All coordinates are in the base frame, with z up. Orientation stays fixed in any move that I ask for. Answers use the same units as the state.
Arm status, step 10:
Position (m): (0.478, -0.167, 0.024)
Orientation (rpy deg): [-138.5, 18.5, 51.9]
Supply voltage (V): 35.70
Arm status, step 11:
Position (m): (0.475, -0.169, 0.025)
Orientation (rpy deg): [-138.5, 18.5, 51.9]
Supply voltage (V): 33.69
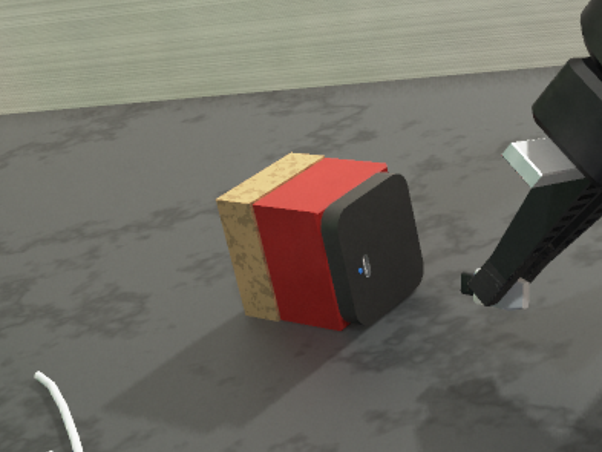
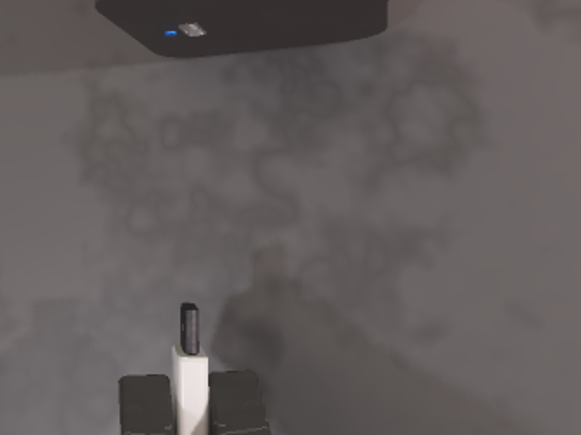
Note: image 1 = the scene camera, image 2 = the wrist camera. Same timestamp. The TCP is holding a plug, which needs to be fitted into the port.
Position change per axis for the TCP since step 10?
(-0.003, -0.002, 0.001)
